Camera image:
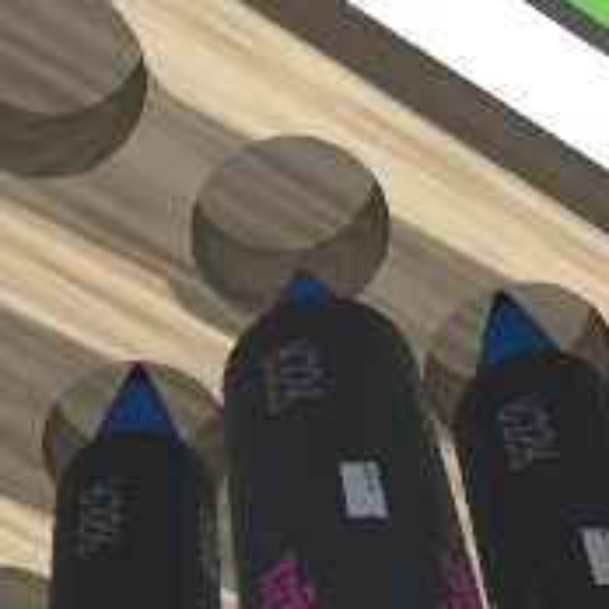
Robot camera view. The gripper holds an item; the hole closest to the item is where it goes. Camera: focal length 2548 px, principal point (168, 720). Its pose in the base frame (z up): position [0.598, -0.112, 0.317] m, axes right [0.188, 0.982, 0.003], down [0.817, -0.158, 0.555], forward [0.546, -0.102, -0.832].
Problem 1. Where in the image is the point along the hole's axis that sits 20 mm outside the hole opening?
(298, 304)
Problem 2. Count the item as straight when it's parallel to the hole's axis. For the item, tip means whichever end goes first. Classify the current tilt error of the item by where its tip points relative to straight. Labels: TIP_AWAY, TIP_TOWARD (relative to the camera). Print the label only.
TIP_AWAY
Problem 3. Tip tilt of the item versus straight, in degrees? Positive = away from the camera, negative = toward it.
+6°
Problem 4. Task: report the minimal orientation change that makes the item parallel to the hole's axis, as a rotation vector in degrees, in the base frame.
[1, 6, 0]
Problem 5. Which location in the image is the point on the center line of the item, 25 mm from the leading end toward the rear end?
(315, 357)
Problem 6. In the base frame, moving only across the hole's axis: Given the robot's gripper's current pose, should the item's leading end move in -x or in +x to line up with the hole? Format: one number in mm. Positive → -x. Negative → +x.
-4
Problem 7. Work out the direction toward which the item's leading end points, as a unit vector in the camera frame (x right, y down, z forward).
[-0.01, -0.47, 0.89]
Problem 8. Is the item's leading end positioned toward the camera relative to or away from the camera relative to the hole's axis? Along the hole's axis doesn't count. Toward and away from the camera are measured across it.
toward
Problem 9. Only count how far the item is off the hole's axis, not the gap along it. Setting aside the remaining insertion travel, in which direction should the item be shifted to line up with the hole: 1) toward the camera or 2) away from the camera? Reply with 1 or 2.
2
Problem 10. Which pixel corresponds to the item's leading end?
(301, 277)
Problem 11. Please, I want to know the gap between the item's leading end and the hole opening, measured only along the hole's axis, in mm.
22
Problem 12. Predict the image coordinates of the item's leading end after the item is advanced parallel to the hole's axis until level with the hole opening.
(292, 197)
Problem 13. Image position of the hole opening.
(290, 230)
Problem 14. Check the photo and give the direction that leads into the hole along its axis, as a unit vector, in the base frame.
[0.00, 0.00, -1.00]
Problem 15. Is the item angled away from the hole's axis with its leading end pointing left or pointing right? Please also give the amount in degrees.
1° left
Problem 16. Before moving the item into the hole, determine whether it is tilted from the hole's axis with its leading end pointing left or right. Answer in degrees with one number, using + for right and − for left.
-1
